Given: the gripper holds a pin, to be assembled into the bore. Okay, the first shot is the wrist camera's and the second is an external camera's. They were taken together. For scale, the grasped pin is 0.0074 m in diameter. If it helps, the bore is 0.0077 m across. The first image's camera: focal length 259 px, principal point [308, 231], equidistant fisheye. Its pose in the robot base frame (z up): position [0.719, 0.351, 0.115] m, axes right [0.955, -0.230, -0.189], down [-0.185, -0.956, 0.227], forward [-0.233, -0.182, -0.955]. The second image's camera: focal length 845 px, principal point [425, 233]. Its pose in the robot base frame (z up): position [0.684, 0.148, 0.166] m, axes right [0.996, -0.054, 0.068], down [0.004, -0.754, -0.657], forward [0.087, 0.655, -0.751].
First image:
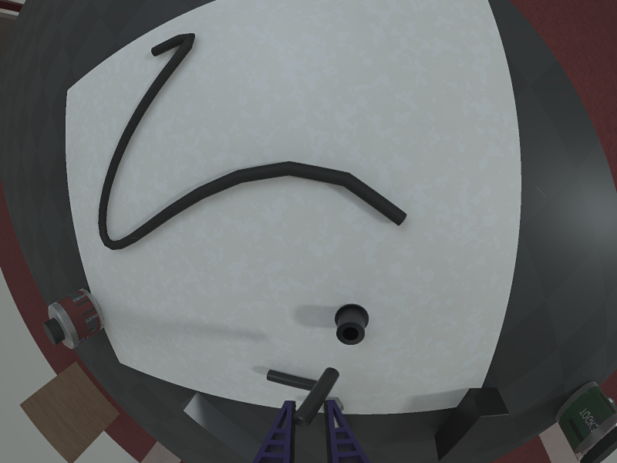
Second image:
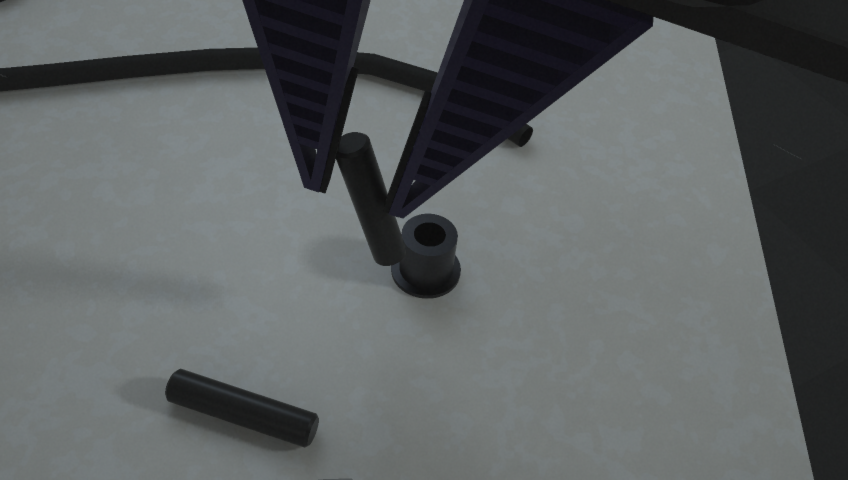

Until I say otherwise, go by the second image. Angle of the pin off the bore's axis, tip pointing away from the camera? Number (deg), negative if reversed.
-1
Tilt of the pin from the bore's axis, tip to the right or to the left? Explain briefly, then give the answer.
Tip at [390, 255]
30 mm back along its center line: [354, 153]
If it were straight, that would be at [396, 155]
The difference has a component of 42.1 px to the left
At about 5.21 px/mm, that's 42.1 / 5.21 = 8.1 mm
Its tail end leans asin(8.1 / 30) = 16° that way, so its tip points to the right
Answer: right
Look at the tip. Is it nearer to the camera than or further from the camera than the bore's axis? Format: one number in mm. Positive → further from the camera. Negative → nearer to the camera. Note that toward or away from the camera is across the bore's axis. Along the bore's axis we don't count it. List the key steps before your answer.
The second image: tip at [390, 255], bore at [429, 234]
The first image: tip at [332, 372], bore at [350, 333]
Let g be the gap along the axis, d the offset away from the second image's camera, and s the offset to the right in the second image
s ≈ -8.6 mm
In the second image it looks -5.4 mm out along the axis: 0.66 g + 0.75 d + 0.02 s = -5.4
In the first image it looks 19.3 mm out along the axis: 0.58 g - 0.81 d - 0.1 s = 19.3
Solving: g = 9.9 mm, d = -15.7 mm
Answer: -15.7
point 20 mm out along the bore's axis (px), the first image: [347, 361]
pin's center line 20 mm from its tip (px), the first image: [314, 401]
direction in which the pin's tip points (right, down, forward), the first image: [0.45, -0.22, 0.87]
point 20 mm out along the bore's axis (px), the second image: [436, 175]
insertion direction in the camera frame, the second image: [-0.07, 0.66, 0.75]
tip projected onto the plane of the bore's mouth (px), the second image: [388, 283]
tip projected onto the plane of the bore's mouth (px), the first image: [334, 359]
